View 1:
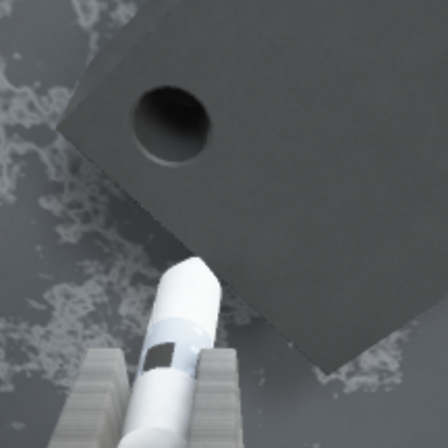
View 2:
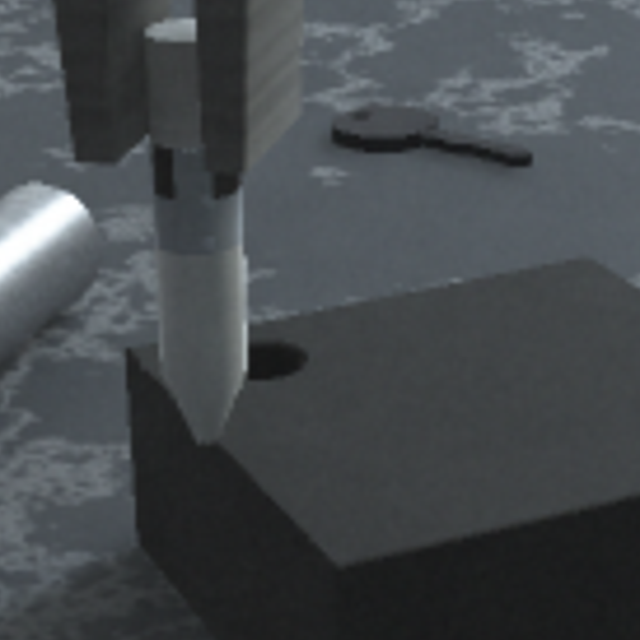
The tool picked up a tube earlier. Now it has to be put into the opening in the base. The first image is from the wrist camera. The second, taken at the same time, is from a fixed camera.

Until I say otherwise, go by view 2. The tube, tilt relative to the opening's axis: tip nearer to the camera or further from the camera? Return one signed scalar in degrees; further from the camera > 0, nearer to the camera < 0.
-2

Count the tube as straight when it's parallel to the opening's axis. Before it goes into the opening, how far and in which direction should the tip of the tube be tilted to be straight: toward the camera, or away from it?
2° away from the camera

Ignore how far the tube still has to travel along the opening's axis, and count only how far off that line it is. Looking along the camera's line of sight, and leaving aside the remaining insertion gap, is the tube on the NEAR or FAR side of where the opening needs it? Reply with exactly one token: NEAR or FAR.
NEAR
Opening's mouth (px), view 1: [171, 127]
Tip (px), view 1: [195, 263]
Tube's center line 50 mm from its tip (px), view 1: [160, 438]
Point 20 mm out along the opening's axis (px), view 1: [155, 183]
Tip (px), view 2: [207, 439]
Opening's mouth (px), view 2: [257, 359]
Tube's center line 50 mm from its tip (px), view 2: [191, 61]
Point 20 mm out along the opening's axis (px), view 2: [251, 224]
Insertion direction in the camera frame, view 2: [0.06, 0.94, 0.34]
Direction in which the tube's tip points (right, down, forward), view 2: [0.04, 0.95, 0.30]
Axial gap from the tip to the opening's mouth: 0.0 cm
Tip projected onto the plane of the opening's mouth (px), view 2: [207, 441]
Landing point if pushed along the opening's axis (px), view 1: [195, 262]
